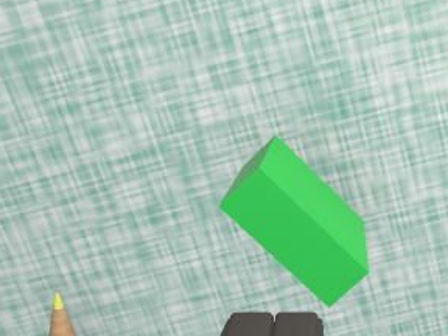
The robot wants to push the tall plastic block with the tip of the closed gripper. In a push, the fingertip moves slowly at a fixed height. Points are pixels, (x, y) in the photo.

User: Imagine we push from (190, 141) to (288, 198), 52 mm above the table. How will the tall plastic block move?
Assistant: It slides, and turns clockwise by about 10° (seen from above).
